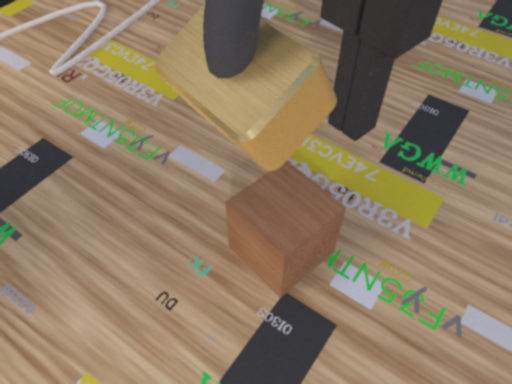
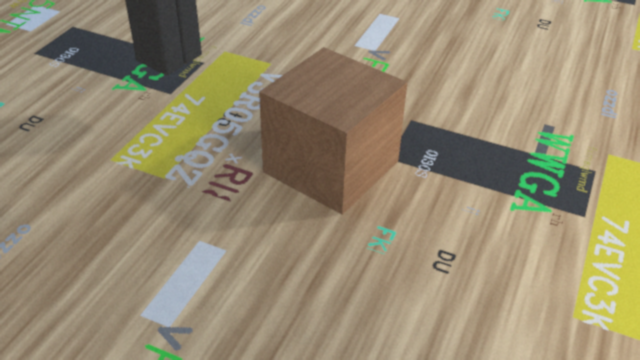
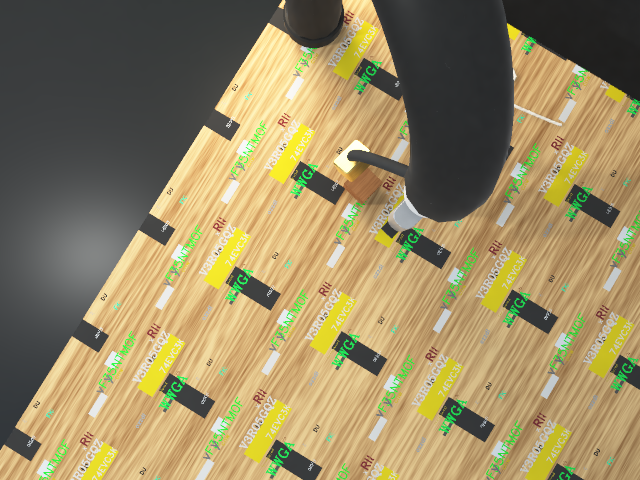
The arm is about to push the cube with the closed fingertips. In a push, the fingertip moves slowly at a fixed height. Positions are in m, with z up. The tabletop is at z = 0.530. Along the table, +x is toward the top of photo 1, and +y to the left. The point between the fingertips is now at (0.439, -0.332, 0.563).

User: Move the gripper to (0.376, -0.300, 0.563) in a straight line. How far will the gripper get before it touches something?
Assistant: About 0.043 m
